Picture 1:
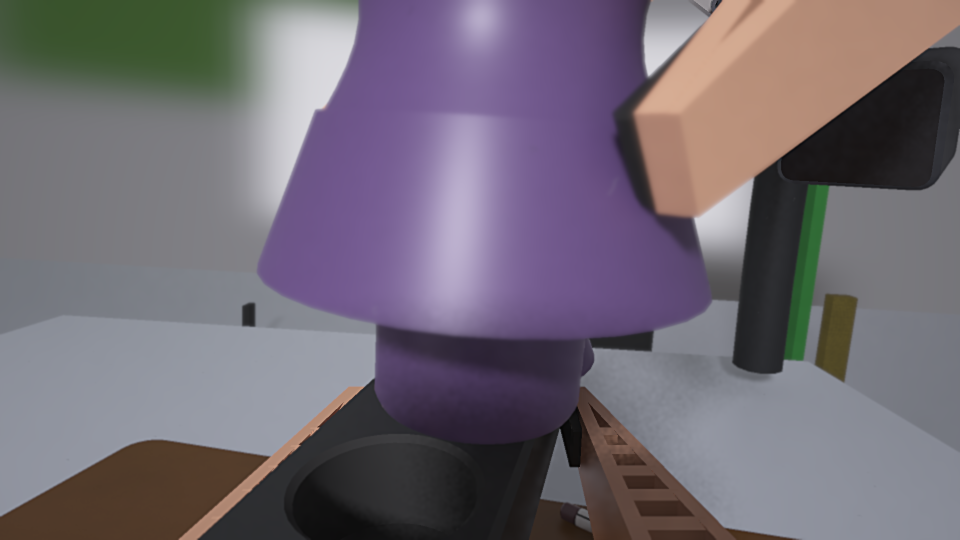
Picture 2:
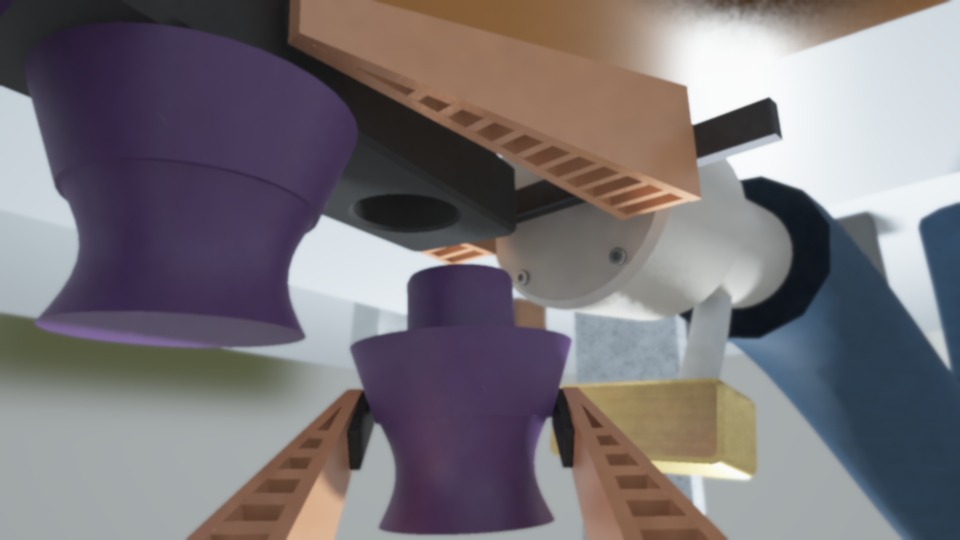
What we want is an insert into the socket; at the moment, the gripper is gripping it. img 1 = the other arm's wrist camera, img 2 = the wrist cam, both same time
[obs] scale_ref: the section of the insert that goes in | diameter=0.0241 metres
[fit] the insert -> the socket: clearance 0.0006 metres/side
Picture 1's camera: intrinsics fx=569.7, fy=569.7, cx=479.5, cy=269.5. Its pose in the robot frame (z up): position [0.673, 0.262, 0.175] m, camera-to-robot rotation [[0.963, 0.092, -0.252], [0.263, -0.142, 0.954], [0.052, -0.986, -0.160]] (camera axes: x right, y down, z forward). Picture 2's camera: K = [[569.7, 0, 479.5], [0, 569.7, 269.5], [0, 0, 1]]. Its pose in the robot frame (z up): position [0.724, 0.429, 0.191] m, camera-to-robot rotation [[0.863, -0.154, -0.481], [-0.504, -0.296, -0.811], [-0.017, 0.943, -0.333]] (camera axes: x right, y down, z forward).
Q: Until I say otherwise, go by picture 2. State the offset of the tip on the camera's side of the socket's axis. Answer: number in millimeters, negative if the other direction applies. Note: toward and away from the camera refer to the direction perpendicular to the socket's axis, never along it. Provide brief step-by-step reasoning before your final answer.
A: Picture 2: tip at (459, 278), socket at (405, 215)
Picture 1: tip at (476, 393), socket at (387, 484)
Let g be the gap along the axis, d the offset away from picture 2's camera, and s the offset to the right in picture 2
s ≈ 13.0 mm
In picture 2 it looks 14.0 mm out along the axis: 0.94 g + 0.34 d - 0.02 s = 14.0
In picture 1 it looks 10.8 mm across the axis (right is positive): -0.87 d + 0.49 s = 10.8
Solving: g = 17.0 mm, d = -5.1 mm
Answer: +5.1
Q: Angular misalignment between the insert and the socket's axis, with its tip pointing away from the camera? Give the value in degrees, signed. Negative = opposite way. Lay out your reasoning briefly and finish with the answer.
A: Tip at (459, 278)
50 mm back along its center line: (466, 514)
If it were straight, that would be at (459, 513)
The difference has a component of 1.8 px towards the camera
At about 0.82 px/mm, that's 1.8 / 0.82 = 2.2 mm
Its tail end leans asin(2.2 / 50) = 3° that way, so its tip points away from the camera
Answer: +3
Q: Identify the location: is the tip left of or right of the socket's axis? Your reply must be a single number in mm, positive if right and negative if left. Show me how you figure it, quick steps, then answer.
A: Tip at (459, 278), socket at (405, 215)
Gap along the axis ≈ 17.1 mm
Pushed straight in, it lands at (459, 208)
Its miss has a component of 54.2 px right
Scale that way ≈ 4.18 px/mm
Offset = 54.2 / 4.18 = 13.0 mm
Answer: +13.0
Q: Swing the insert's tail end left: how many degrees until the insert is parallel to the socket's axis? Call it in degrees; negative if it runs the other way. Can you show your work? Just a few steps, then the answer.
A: Tip at (459, 278)
50 mm back along its center line: (466, 514)
If it were straight, that would be at (459, 513)
The difference has a component of 6.2 px right
At about 4.88 px/mm, that's 6.2 / 4.88 = 1.3 mm
Its tail end leans asin(1.3 / 50) = 1° that way, so its tip points left
Answer: +1
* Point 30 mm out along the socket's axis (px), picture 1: (381, 274)
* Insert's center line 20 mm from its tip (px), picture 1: (487, 228)
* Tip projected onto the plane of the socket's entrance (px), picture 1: (474, 517)
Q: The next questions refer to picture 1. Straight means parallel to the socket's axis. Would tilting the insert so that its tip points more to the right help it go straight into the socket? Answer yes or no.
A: yes
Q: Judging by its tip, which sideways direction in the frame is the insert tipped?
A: Left
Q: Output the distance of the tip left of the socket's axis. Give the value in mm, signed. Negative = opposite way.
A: -11.5
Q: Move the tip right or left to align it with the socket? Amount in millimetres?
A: 11.5 mm left
